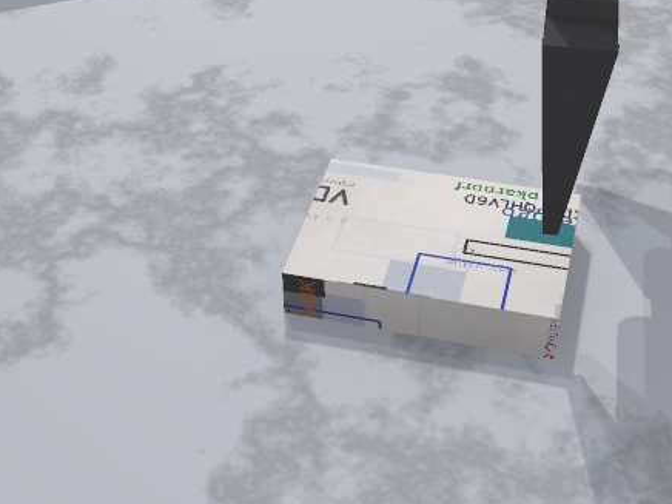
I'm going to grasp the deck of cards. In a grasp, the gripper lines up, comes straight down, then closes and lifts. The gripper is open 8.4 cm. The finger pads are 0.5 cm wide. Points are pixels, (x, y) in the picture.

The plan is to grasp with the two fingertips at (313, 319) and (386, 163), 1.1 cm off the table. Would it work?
Yes
